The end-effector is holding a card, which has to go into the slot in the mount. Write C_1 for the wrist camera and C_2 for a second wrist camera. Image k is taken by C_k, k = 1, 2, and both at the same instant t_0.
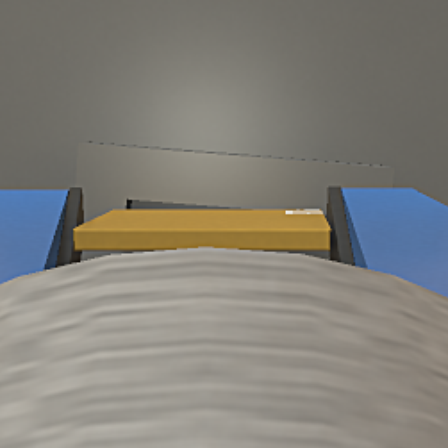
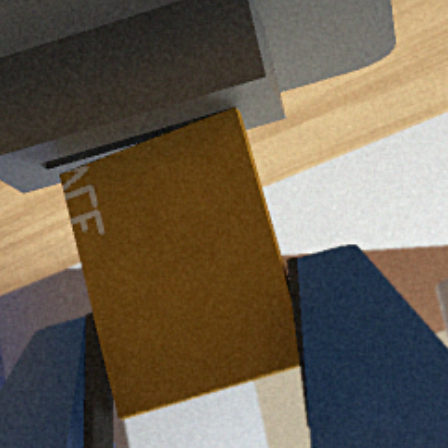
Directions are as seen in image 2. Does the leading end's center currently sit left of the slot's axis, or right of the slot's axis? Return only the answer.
Right
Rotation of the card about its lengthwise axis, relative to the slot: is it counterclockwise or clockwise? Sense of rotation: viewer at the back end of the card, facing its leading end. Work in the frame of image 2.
Counterclockwise
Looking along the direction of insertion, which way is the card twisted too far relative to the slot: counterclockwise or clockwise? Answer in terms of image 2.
counterclockwise
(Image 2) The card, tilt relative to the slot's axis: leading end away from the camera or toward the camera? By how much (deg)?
Away, 1°
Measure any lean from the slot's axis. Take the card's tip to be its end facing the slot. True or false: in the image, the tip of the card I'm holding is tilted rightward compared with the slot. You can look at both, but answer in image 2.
False
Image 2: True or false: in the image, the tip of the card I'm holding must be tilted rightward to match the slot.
True
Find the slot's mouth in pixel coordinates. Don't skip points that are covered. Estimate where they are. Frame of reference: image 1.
(231, 219)
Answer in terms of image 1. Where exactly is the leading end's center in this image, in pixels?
(216, 218)
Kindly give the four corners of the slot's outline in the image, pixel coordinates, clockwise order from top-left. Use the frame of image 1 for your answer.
(126, 199), (337, 216), (335, 238), (125, 222)
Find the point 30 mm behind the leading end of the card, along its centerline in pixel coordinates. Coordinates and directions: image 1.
(202, 238)
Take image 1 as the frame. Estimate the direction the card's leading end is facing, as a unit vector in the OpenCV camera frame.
[0.05, -0.10, 0.99]
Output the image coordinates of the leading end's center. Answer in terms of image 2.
(147, 142)
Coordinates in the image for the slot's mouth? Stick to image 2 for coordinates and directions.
(133, 140)
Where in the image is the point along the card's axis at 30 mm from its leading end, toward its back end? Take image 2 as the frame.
(209, 375)
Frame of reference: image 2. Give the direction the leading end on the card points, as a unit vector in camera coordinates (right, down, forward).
[-0.25, -0.95, 0.21]
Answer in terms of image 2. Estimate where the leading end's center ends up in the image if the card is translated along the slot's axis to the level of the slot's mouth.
(146, 136)
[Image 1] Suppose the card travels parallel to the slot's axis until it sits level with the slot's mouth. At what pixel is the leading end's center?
(216, 218)
